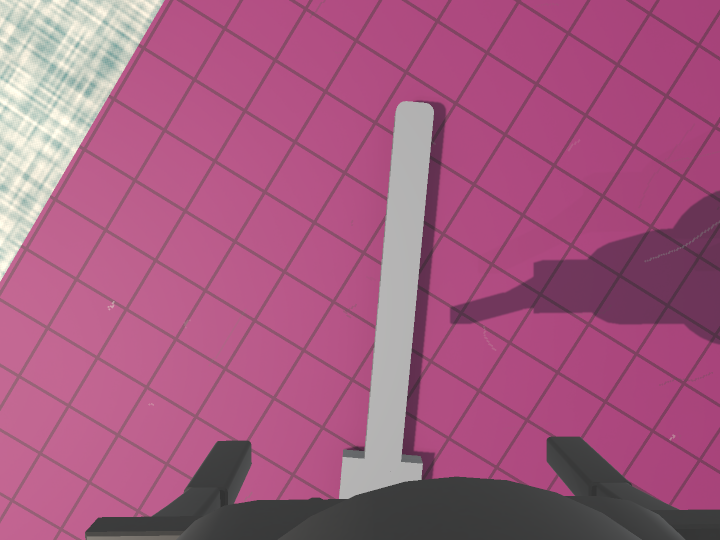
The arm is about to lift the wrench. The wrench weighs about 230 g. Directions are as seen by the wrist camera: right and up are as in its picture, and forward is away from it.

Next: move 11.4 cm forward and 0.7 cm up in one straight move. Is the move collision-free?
No.

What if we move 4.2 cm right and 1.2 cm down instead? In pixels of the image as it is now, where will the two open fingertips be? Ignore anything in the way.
(417, 499) and (711, 496)

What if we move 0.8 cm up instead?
(251, 422) and (545, 419)

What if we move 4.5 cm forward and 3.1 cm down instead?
(275, 506) and (504, 503)

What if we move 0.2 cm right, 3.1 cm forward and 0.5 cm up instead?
(274, 407) and (521, 404)

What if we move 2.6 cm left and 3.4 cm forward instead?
(186, 420) and (428, 418)

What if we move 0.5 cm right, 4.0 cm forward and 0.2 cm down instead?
(289, 422) and (523, 419)

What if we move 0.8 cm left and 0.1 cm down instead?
(221, 455) and (515, 452)
